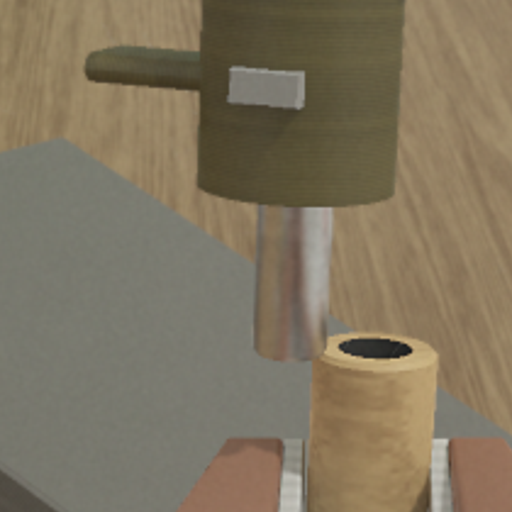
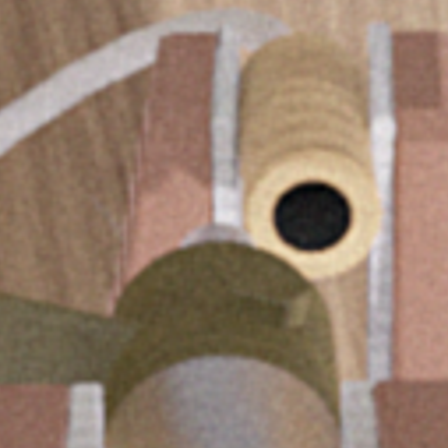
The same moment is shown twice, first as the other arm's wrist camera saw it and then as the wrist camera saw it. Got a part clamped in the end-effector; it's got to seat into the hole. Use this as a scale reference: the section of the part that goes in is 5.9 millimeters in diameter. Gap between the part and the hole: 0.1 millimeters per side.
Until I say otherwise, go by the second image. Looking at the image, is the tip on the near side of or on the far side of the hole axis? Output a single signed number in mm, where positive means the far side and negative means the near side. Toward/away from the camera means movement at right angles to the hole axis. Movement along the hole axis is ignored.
+2.6

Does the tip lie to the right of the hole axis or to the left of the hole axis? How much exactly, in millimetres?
Left, 6.9 mm

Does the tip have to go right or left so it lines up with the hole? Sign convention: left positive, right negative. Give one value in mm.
-6.9
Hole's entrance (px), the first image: [375, 348]
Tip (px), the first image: [289, 352]
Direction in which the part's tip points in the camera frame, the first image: [-0.05, 0.97, 0.25]
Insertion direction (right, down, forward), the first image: [-0.05, 0.97, 0.25]
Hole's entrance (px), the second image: [312, 216]
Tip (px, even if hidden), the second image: [218, 255]
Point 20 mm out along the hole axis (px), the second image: [325, 348]
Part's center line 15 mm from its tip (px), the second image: [220, 354]
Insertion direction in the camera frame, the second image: [0.02, -0.39, 0.92]
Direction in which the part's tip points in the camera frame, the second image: [0.02, -0.39, 0.92]
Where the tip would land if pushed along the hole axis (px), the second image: [218, 254]
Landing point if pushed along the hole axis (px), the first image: [289, 354]
